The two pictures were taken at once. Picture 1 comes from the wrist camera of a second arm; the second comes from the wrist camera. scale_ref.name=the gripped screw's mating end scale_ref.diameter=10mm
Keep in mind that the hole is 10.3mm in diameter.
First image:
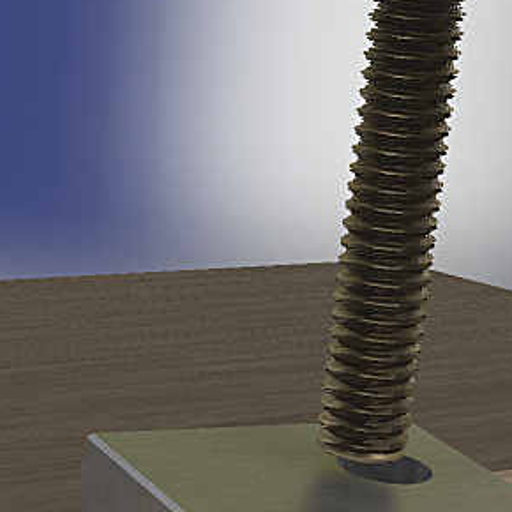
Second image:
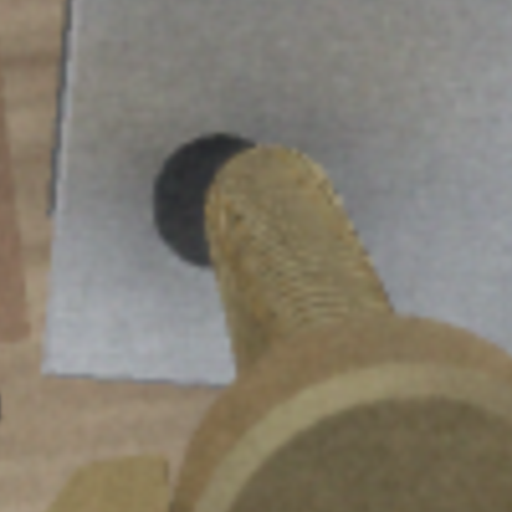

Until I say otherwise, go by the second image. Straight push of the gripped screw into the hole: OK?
Not yet. Shift the gripped screw 0.004 m left. Then guide it straight in.
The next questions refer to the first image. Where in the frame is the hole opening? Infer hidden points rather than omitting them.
(384, 466)
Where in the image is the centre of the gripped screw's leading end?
(360, 448)
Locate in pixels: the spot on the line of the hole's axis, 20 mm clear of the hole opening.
(412, 288)
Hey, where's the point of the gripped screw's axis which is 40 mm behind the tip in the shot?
(409, 77)
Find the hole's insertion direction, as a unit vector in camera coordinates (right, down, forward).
[-0.10, 0.96, 0.26]
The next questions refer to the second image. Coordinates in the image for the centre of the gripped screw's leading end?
(269, 208)
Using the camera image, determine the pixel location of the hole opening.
(219, 202)
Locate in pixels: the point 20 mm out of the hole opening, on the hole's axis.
(231, 272)
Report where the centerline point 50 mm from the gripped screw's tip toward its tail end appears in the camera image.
(357, 454)
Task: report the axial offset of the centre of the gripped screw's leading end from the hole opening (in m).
0.002 m
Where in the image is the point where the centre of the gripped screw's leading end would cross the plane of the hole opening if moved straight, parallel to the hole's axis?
(267, 201)
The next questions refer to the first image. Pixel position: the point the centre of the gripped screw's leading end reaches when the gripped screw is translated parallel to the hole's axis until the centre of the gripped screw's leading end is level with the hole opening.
(357, 469)
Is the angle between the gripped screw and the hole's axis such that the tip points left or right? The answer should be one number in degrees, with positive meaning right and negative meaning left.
1
